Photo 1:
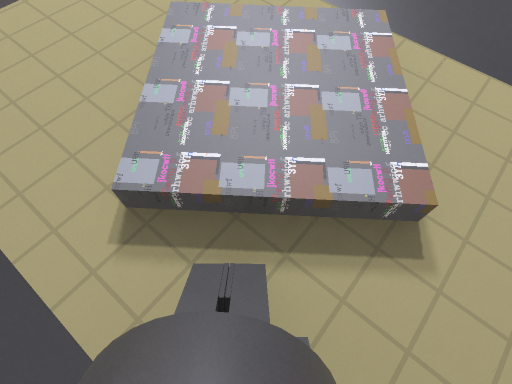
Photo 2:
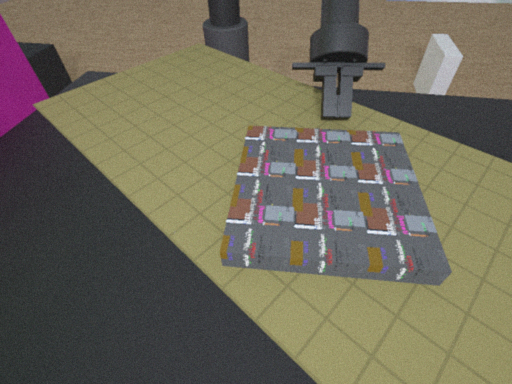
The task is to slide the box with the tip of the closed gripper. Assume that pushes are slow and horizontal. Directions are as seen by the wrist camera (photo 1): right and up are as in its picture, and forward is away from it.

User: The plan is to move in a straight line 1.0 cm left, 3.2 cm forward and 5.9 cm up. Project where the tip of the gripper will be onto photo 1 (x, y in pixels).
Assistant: [216, 161]

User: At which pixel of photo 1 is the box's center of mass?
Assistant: [275, 93]

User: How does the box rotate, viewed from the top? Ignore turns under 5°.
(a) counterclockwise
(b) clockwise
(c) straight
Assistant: b

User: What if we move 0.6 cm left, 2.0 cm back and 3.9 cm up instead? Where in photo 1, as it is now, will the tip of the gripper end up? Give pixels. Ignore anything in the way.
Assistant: [209, 199]

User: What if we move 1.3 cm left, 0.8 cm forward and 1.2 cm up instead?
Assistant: [205, 251]
